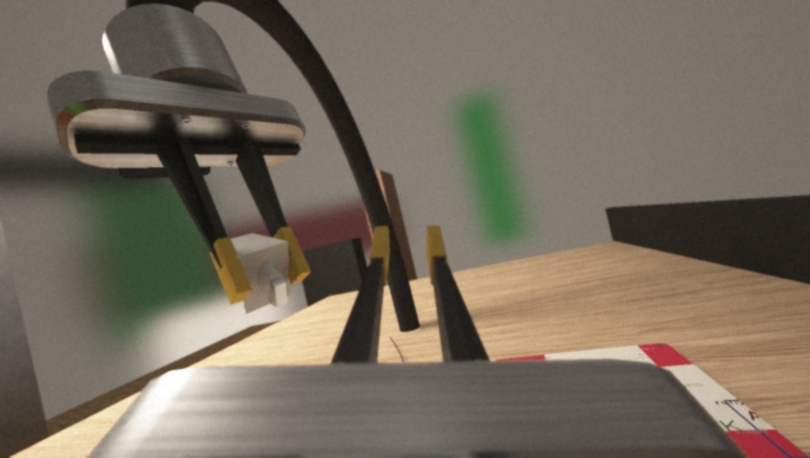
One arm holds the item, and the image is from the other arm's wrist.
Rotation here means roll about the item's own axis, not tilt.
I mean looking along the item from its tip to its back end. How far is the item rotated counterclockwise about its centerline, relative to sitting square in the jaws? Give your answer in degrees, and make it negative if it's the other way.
7
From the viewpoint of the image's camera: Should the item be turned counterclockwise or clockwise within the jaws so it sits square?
clockwise
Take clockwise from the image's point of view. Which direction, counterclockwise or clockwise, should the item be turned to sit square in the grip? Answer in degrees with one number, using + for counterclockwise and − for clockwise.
-7
